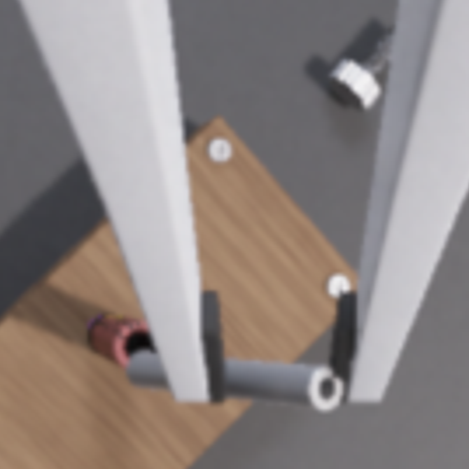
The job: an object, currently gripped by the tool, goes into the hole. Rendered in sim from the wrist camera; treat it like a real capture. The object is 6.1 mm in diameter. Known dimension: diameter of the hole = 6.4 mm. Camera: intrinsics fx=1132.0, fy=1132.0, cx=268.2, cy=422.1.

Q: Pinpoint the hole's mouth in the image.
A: (140, 347)
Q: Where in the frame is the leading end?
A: (141, 370)
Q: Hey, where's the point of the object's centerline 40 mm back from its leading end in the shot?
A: (301, 386)
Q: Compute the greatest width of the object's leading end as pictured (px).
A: 36 px
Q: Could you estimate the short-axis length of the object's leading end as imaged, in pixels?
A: 30 px
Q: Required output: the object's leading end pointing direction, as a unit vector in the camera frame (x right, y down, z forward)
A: [-0.66, -0.09, 0.75]
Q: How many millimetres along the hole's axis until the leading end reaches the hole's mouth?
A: Can't tell exactly from nearly end-on: roughly 4 to 26 mm. A look from the side would help.
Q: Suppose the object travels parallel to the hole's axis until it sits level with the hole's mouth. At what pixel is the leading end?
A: (123, 361)
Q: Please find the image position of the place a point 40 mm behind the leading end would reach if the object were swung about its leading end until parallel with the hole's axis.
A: (190, 393)
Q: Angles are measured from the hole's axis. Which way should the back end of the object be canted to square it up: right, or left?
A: It should be canted left.
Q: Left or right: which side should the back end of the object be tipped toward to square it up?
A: Left
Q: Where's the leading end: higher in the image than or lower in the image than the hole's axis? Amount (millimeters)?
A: lower, 3 mm
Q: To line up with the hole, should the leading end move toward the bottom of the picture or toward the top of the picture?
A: up
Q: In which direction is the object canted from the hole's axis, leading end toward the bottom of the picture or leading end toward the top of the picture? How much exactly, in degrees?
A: 0°
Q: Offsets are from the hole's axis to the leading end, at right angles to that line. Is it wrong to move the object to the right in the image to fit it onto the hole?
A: No
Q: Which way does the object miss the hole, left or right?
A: left
